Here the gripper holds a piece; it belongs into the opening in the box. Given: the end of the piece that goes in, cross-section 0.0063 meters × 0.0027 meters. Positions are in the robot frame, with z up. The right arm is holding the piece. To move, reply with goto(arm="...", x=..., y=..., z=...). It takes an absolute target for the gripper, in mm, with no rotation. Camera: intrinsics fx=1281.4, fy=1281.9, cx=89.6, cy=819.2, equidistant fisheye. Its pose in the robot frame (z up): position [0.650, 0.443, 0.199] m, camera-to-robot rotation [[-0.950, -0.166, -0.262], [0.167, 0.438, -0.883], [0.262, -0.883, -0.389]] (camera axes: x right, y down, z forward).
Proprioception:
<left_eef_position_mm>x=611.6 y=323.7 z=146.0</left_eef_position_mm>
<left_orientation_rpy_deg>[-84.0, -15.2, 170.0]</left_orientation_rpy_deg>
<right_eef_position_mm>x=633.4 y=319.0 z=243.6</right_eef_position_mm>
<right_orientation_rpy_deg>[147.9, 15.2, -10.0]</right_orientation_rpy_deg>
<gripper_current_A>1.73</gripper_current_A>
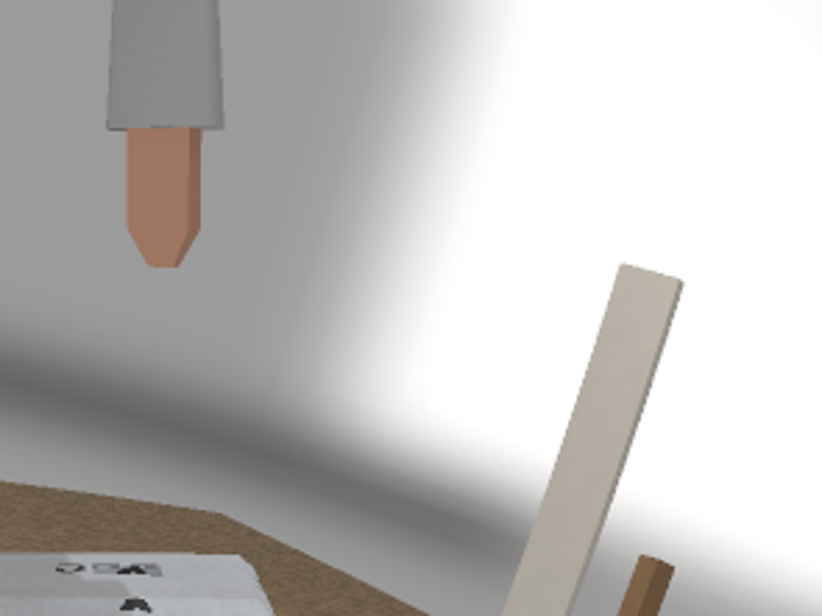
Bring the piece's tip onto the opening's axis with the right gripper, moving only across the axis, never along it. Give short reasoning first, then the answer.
Now at x=633.4 y=319.0 z=243.6
Move by x=2.8 y=-1.7 z=-0.8
x: 633.4 + 2.8 = 636.2
y: 319.0 - 1.7 = 317.3
z: 243.6 - 0.8 = 242.8
Answer: goto(arm="right", x=636.2, y=317.3, z=242.8)
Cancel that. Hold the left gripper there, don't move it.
goto(arm="left", x=611.6, y=323.7, z=146.0)
